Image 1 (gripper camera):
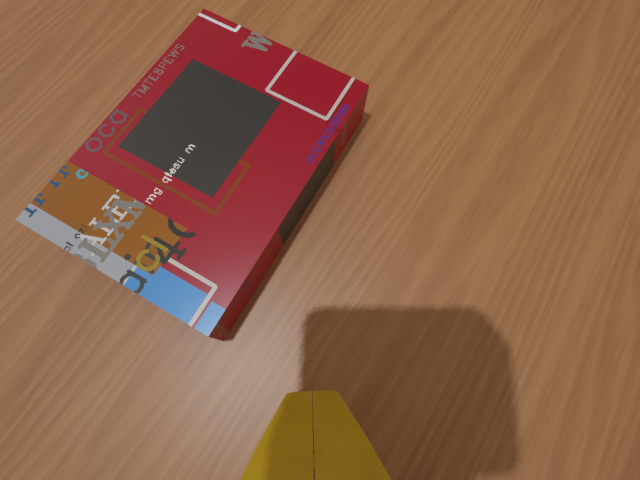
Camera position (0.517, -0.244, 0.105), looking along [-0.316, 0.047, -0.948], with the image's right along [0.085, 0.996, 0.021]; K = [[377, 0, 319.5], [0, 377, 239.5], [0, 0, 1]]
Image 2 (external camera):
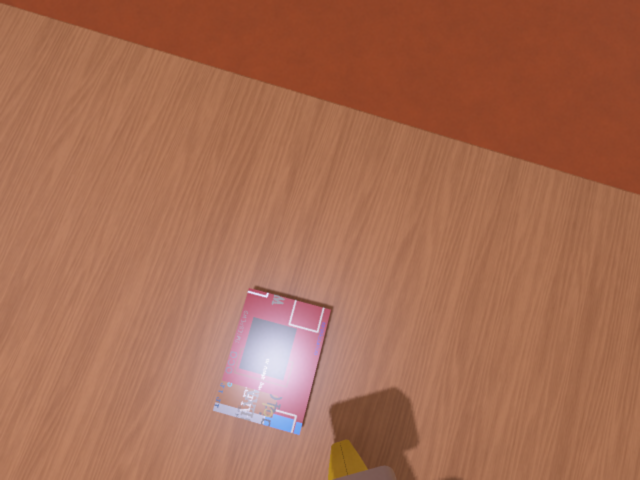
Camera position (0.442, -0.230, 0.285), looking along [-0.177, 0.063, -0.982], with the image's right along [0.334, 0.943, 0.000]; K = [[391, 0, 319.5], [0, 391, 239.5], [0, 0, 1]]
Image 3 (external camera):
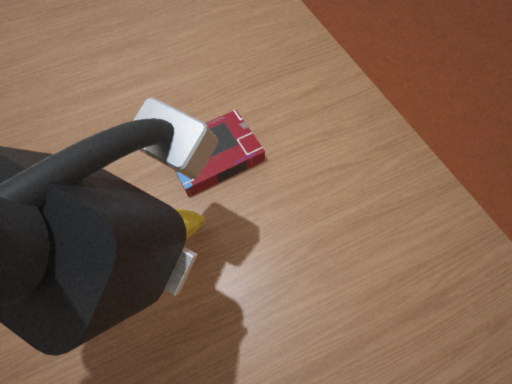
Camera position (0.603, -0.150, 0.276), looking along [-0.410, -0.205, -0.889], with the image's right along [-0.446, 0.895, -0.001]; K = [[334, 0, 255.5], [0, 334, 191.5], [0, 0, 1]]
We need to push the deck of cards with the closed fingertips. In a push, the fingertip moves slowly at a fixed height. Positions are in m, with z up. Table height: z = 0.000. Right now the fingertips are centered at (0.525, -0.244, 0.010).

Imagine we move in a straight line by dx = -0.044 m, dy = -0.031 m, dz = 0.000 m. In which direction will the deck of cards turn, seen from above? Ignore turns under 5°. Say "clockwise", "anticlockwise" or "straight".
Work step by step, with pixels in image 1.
The push goes from (312, 400) to (185, 232).
In image 1, it goes mostly up.
The center of mass is at (213, 162).
The push's line passes left of the center of mass.
Pushing up, left of the center of mass, turns it clockwise.
Answer: clockwise
